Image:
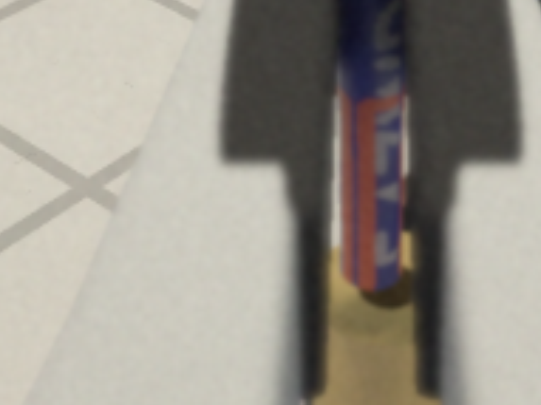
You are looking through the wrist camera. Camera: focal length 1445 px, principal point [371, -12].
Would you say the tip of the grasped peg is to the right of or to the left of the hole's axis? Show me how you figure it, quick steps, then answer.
Tip at [371, 268], hole at [389, 286]
Gap along the axis ≈ 5.3 mm
Pushed straight in, it lands at [371, 312]
Its miss has a component of 18.8 px to the left
Scale that way ≈ 11.33 px/mm
Offset = 18.8 / 11.33 = 1.7 mm
=> left
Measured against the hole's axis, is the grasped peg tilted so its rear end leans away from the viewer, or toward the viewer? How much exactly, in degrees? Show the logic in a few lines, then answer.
If it were straight, the grasped peg would be seen about 47° from end-on
It's seen about 47° from end-on
Its rear end leans 47 - 47 = 0°
=> 0 degrees
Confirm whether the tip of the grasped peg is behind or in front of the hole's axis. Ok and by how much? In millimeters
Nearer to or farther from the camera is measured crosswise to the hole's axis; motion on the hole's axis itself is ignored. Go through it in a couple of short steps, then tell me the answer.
Tip at [371, 268], hole at [389, 286]
Gap along the axis ≈ 5.3 mm
Pushed straight in, it lands at [371, 312]
Its miss has a component of 26.8 px toward the viewer
Scale that way ≈ 8.12 px/mm
Offset = 26.8 / 8.12 = 3.3 mm
=> 3.3 mm in front
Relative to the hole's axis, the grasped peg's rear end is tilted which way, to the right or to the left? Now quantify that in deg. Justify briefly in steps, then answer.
Tip at [371, 268]
20 mm back along its center line: [371, 77]
If it were straight, that would be at [370, 77]
The difference has a component of 0.1 px to the right
At about 12.82 px/mm, that's 0.1 / 12.82 = 0.0 mm
Its rear end leans asin(0.0 / 20) = 0° that way
=> 0 degrees
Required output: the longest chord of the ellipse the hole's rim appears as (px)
65
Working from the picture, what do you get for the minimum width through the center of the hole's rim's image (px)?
46
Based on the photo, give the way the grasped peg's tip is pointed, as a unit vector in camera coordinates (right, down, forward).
[0.00, 0.85, 0.53]
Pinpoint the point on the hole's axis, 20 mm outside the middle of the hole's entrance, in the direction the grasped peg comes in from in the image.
[391, 106]
